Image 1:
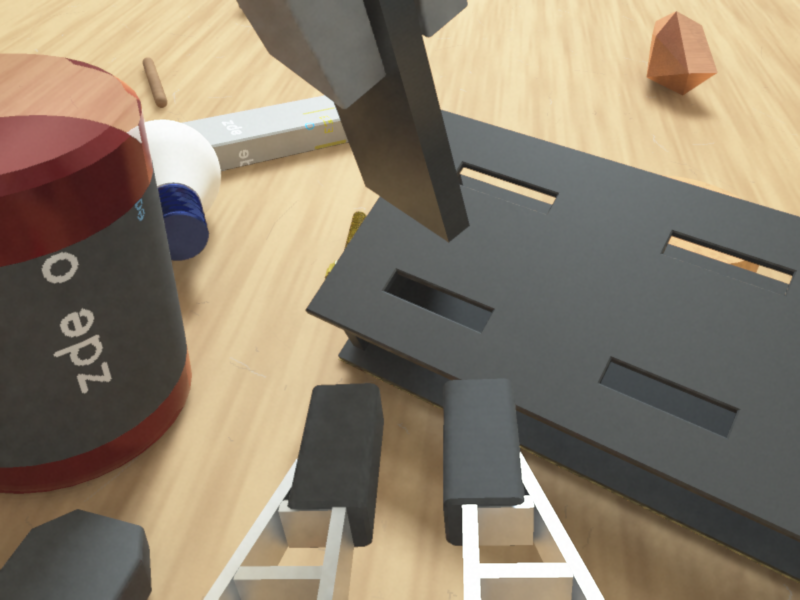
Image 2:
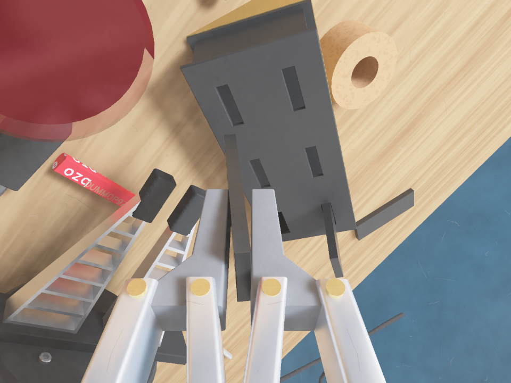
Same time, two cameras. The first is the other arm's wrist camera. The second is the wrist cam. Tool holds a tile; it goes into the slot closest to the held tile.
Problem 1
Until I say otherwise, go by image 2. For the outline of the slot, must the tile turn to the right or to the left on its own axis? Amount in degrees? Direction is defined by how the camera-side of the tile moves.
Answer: Left, 17°

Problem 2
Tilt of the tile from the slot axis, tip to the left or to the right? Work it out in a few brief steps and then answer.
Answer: Tip at [231, 157]
50 mm back along its center line: [241, 259]
If it were straight, that would be at [223, 279]
The difference has a component of 16.0 px to the right
At about 3.59 px/mm, that's 16.0 / 3.59 = 4.5 mm
Its back end leans asin(4.5 / 50) = 5° that way, so its tip points to the left
So: Left

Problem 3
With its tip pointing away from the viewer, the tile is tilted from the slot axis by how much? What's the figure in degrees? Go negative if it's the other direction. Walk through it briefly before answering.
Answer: Tip at [231, 157]
50 mm back along its center line: [241, 259]
If it were straight, that would be at [223, 279]
The difference has a component of 16.9 px toward the viewer
At about 1.81 px/mm, that's 16.9 / 1.81 = 9.3 mm
Its back end leans asin(9.3 / 50) = 11° that way, so its tip points away from the viewer
So: 11

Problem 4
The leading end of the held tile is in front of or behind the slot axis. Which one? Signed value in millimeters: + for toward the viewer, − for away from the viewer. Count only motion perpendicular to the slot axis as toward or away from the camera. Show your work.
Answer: Image 2: tip at [231, 157], slot at [230, 106]
Image 1: tip at [415, 206], slot at [436, 299]
Let g be the gap along the axis, d the offset away from image 2's camera, and s the offset to the right in image 2
s ≈ 1.6 mm
In image 2 it looks 18.3 mm out along the axis: 0.6 g + 0.8 d - 0.01 s = 18.3
In image 1 it looks 14.2 mm out along the axis: 0.49 g - 0.82 d + 0.31 s = 14.2
Solving: g = 29.4 mm, d = 0.9 mm
So: -0.9
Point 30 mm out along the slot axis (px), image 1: [403, 207]
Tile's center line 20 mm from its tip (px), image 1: [379, 95]
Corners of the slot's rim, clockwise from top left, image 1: [396, 269], [493, 309], [480, 332], [383, 290]
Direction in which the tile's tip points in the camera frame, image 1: [0.24, 0.62, 0.74]
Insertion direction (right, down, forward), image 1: [0.21, 0.46, 0.86]
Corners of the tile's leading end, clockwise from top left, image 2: [223, 134], [235, 133], [237, 178], [227, 179]
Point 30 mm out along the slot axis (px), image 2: [226, 156]
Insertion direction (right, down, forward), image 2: [0.00, -0.75, 0.66]
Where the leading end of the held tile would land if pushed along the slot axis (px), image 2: [233, 108]
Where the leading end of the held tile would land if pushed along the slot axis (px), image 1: [445, 296]

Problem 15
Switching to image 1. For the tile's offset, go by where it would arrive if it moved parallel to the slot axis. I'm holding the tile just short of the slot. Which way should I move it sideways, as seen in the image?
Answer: Left.
